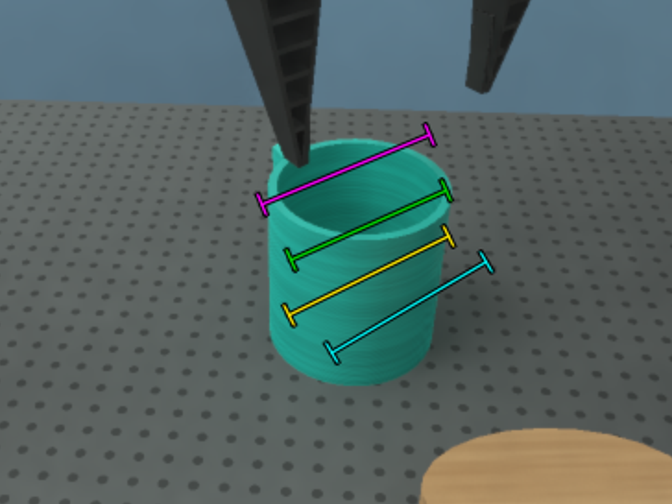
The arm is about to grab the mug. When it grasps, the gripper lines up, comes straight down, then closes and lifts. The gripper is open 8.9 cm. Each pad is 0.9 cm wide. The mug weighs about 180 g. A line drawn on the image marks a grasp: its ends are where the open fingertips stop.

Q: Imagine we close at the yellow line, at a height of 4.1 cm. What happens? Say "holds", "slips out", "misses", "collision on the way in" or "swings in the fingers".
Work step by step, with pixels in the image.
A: Open fingertips: [288, 315] and [448, 236]
Way in: clear.
The fingers overlap it by 3.8 cm from their tips.
Width at the pads: 7.1 cm
Once gripped, the pads press on it about 10° from head-on.
Weight: about 180 g
Center of mass: [346, 263], 1.9 cm horizontally from the middle of where it's gripped
The pads can hold that.
Answer: holds
